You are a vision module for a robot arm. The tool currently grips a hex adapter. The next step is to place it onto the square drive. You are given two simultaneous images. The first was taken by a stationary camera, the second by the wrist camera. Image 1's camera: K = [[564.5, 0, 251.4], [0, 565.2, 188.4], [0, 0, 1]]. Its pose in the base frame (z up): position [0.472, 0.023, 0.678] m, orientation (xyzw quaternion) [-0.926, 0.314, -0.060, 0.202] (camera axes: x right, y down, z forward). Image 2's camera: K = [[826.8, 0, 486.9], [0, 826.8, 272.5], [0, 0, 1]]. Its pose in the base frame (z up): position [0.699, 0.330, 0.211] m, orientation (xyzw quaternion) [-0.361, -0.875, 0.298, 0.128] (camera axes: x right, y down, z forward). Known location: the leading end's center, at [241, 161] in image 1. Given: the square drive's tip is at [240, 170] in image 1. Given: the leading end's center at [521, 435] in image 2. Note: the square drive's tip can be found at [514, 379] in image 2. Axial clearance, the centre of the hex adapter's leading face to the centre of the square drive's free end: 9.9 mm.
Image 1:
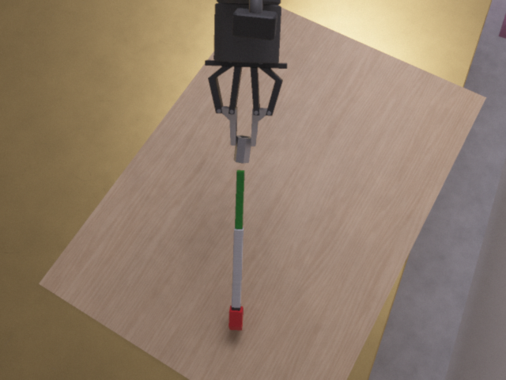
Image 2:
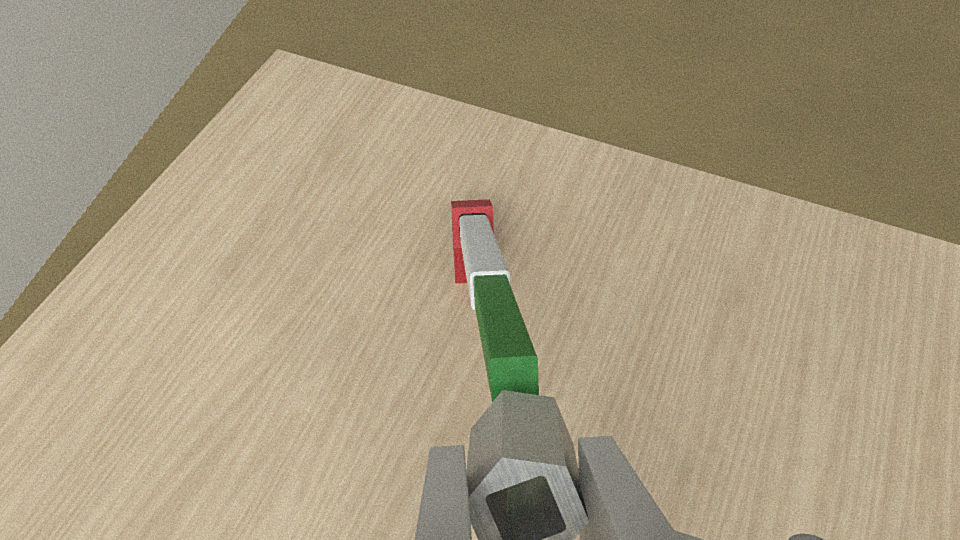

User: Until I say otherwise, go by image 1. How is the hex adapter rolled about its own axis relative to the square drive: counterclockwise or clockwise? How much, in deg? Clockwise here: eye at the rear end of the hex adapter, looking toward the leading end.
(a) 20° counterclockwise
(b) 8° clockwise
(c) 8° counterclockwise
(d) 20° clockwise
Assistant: a
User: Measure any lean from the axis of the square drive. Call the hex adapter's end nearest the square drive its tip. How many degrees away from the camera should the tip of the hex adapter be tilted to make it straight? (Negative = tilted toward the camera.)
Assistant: -2°
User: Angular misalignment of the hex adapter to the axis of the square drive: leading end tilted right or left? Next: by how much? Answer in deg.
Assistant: 5° left
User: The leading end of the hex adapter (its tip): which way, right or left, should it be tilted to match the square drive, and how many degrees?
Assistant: Right, 5°
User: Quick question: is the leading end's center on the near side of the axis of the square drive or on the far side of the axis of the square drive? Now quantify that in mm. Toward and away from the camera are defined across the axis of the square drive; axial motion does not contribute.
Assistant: 7.5 mm to the far side
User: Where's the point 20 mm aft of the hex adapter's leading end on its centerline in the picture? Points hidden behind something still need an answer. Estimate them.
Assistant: [243, 145]
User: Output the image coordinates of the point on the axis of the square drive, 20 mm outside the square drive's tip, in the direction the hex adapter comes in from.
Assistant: [241, 154]
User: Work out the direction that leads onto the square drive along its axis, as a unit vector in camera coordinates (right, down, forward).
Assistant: [-0.04, 0.96, 0.26]
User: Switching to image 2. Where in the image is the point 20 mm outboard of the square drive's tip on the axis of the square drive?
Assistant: [525, 419]
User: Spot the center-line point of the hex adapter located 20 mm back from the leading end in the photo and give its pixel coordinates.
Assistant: [524, 482]
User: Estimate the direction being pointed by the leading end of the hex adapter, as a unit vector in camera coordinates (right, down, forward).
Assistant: [0.02, -0.20, 0.98]
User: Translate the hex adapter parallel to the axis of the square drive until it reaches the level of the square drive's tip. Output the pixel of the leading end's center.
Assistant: [516, 415]
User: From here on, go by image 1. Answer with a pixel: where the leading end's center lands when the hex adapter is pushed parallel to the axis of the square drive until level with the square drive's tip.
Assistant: [240, 169]
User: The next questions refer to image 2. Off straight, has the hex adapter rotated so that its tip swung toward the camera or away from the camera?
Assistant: Away from the camera
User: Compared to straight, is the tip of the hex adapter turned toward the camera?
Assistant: No
